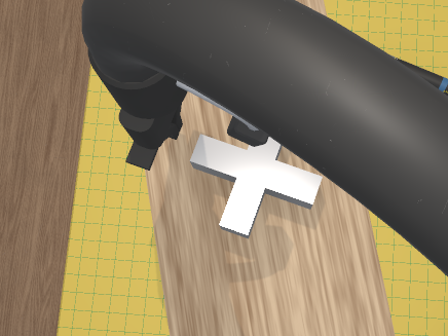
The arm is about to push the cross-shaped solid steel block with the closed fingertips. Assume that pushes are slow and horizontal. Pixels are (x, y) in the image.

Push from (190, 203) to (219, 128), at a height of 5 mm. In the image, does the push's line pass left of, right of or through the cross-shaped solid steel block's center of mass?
Left of it

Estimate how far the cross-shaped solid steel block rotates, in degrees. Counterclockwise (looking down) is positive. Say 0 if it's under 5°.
-41
